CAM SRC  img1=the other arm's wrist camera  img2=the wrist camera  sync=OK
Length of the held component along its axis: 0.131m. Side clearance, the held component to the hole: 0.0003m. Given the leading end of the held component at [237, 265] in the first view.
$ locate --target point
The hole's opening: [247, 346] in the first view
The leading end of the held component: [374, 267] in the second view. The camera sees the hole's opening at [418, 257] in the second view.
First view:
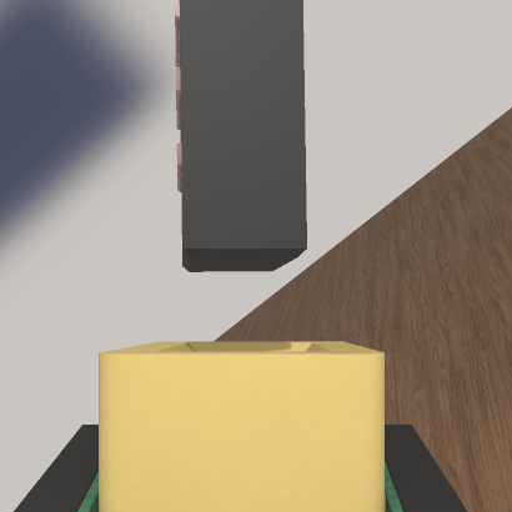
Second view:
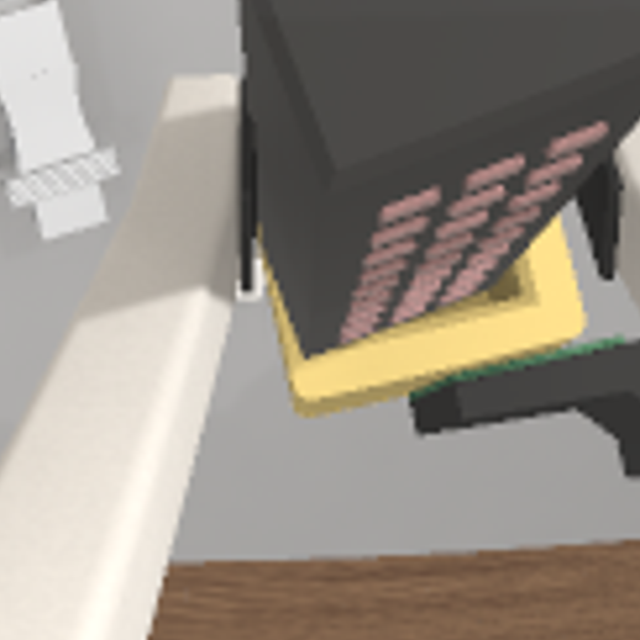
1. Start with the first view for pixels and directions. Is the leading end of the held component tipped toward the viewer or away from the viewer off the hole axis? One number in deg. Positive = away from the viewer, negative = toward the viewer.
0
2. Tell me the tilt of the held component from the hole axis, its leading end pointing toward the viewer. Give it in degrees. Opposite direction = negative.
0
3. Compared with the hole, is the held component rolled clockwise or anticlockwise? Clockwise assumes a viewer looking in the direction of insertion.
anticlockwise
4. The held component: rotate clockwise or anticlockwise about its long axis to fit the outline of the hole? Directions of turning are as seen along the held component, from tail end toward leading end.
clockwise
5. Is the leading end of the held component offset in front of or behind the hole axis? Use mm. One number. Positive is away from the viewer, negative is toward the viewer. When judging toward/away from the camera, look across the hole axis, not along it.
8.6
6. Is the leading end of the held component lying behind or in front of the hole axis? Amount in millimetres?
8.6 mm behind
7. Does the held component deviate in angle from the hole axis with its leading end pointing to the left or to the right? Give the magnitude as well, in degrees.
1 degree right
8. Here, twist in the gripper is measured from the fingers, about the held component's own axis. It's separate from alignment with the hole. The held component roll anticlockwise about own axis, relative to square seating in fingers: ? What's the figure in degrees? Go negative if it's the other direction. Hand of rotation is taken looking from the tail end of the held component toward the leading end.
19
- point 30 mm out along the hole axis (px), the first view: [247, 164]
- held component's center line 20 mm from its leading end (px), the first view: [235, 153]
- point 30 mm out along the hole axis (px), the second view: [435, 221]
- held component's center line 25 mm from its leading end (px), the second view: [384, 240]
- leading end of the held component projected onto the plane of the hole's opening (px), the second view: [370, 281]
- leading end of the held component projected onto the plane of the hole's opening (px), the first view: [237, 344]
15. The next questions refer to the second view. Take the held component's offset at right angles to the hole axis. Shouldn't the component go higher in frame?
Yes
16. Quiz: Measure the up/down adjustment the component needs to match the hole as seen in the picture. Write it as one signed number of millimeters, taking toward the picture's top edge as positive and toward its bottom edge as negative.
+3.8 mm
